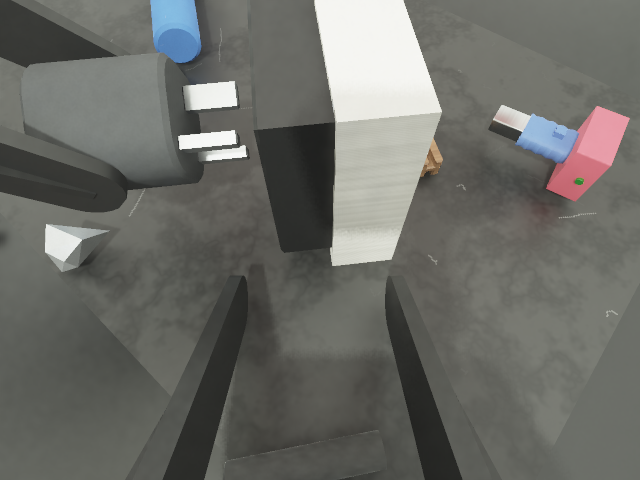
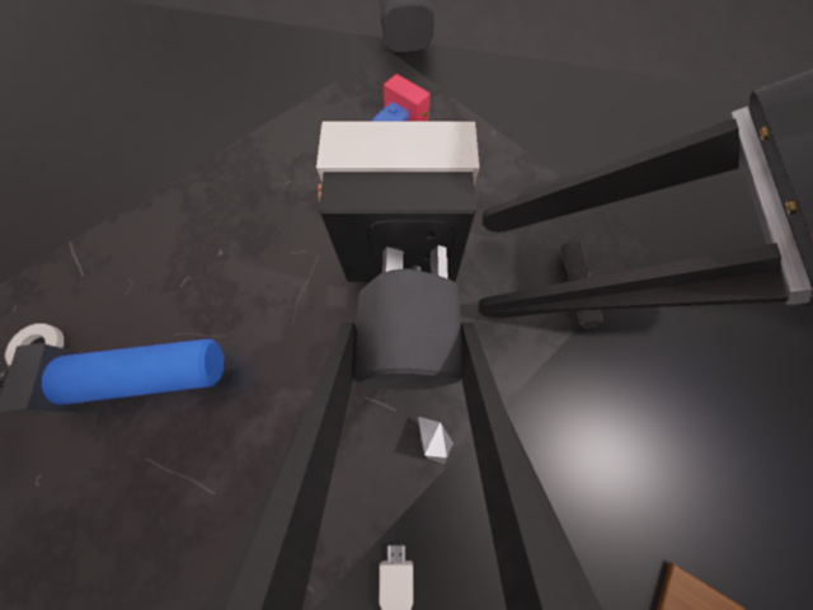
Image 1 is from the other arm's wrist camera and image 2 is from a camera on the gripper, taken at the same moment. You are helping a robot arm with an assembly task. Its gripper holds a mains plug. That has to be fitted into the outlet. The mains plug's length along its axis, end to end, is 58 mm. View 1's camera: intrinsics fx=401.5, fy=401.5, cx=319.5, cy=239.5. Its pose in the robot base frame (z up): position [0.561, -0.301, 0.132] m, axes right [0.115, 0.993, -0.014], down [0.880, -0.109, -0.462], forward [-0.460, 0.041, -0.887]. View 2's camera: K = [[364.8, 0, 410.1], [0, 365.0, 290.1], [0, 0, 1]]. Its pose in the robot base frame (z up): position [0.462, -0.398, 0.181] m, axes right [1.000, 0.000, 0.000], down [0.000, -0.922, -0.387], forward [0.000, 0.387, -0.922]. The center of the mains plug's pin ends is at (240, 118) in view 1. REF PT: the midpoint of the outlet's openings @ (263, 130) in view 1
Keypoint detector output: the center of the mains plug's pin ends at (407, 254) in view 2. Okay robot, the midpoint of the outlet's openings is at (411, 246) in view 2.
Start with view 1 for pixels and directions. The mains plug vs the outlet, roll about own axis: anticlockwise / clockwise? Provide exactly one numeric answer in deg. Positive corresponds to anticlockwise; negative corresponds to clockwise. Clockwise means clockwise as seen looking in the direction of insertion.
-29

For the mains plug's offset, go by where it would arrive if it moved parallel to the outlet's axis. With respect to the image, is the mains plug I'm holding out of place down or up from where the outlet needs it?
up

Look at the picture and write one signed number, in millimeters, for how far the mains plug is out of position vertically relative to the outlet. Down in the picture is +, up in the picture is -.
-4.8 mm

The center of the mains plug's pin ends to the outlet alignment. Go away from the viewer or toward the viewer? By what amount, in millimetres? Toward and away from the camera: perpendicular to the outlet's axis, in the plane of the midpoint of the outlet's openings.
Away, 2.6 mm
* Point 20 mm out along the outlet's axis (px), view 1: (205, 136)
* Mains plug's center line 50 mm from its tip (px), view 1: (88, 132)
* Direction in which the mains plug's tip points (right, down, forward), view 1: [0.99, -0.11, 0.04]
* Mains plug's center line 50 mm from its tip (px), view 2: (407, 362)
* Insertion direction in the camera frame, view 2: [0.00, -0.92, 0.39]
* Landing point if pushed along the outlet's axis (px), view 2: (407, 241)
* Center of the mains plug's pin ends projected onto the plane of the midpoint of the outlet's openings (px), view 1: (261, 116)

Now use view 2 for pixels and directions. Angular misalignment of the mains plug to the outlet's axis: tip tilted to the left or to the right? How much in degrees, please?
0°

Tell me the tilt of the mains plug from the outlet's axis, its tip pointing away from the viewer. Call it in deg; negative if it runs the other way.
0
